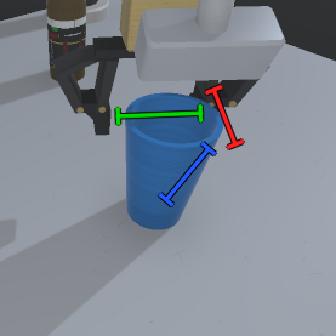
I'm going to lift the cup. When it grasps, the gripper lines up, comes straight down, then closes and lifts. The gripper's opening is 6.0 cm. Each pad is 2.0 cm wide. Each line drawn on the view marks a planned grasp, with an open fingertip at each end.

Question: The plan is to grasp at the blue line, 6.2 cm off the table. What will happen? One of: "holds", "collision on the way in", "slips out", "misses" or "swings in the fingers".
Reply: collision on the way in
